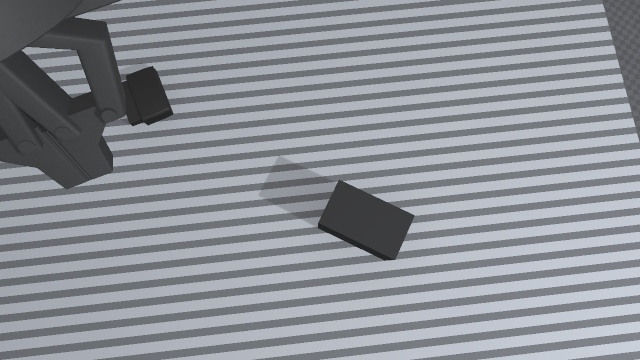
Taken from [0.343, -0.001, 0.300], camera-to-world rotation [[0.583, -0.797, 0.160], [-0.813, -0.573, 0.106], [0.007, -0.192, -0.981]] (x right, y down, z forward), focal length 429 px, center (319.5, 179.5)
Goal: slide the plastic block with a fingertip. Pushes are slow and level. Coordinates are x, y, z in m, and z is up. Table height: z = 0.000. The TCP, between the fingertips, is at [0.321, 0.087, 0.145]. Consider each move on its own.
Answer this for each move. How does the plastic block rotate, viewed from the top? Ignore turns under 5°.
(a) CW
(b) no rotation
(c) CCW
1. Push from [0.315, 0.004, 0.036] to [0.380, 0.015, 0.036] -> a
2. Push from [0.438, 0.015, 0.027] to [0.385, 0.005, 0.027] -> c
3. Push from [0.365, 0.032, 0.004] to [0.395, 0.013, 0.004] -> a
